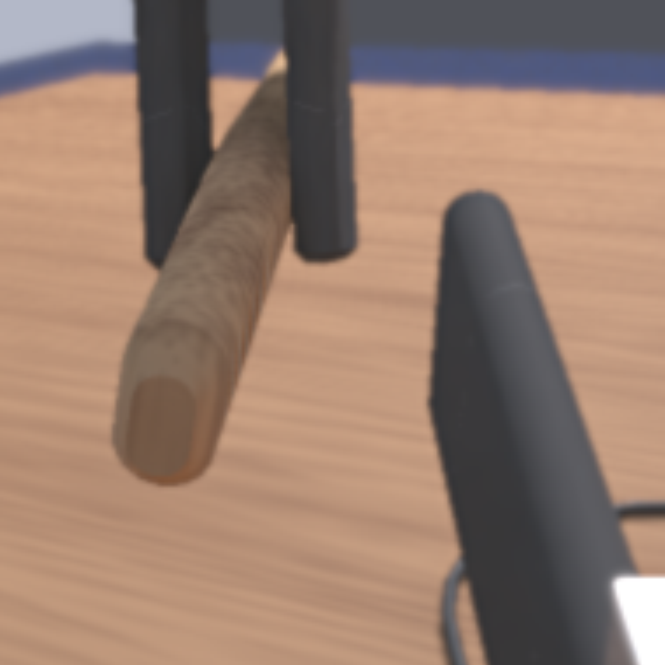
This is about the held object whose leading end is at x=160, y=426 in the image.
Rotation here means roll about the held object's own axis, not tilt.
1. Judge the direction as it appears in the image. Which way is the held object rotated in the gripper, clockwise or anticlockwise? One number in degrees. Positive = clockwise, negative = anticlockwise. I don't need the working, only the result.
15
